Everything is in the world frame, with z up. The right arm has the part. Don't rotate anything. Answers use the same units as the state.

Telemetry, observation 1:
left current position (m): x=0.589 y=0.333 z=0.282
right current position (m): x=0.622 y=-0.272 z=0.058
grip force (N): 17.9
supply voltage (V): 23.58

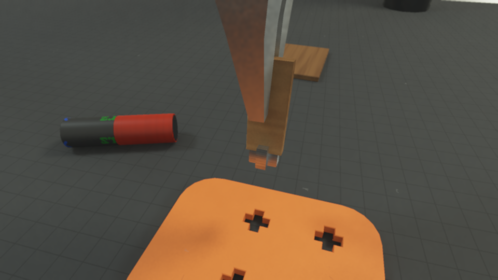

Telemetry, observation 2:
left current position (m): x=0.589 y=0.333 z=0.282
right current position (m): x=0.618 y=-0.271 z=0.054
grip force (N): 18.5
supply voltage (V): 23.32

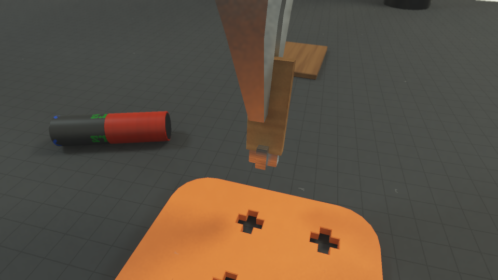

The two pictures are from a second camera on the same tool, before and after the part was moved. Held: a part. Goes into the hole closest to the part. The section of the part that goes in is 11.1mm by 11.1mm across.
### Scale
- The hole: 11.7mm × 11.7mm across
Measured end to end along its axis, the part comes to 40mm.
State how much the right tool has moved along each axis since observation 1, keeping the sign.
x=-0.004 y=0.001 z=-0.004
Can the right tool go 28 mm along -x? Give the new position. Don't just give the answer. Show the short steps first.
Now at x=0.618 y=-0.271 z=0.054
Move by x=-0.028 y=0.000 z=0.000
x: 0.618 - 0.028 = 0.590
y: -0.271 + 0.000 = -0.271
z: 0.054 + 0.000 = 0.054
Answer: x=0.590 y=-0.271 z=0.054
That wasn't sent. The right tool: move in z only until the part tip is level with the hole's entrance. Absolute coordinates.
x=0.618 y=-0.271 z=0.026
